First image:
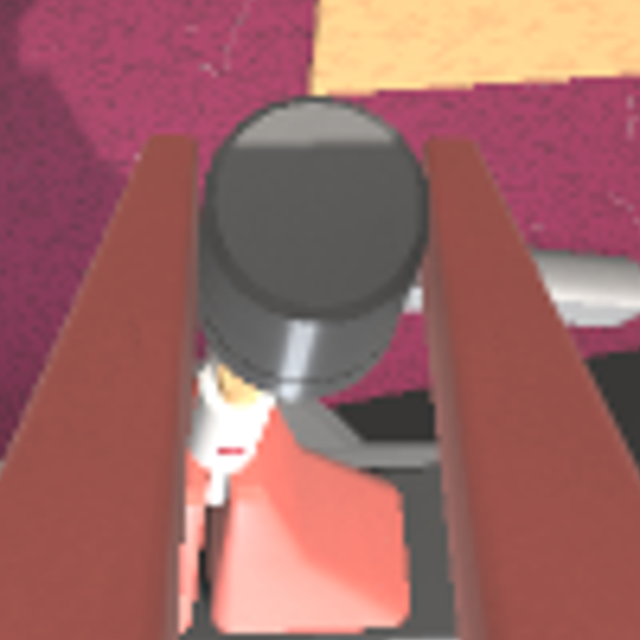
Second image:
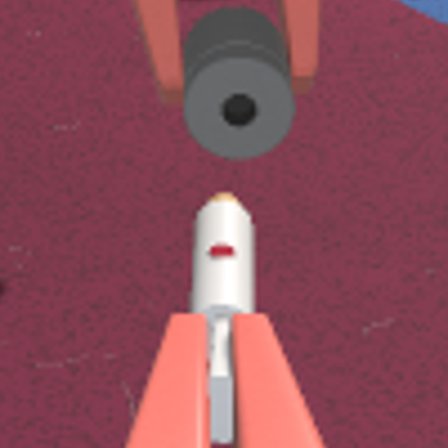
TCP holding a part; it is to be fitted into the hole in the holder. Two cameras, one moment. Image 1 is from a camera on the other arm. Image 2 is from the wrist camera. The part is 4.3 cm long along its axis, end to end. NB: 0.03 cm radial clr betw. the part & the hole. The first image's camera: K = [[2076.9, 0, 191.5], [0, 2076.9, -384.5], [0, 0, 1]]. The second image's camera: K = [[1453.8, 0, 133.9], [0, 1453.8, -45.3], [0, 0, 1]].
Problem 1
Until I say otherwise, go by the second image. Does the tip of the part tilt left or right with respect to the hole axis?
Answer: right
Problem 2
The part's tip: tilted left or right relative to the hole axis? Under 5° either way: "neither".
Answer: neither
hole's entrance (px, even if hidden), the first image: (297, 294)
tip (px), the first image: (243, 371)
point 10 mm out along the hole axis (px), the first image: (289, 326)
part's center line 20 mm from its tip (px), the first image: (228, 417)
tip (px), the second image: (223, 208)
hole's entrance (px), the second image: (239, 110)
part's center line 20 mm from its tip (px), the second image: (222, 289)
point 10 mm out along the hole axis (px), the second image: (241, 138)
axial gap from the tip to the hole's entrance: 2.93 cm
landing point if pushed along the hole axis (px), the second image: (218, 116)
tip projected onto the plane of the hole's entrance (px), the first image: (258, 283)
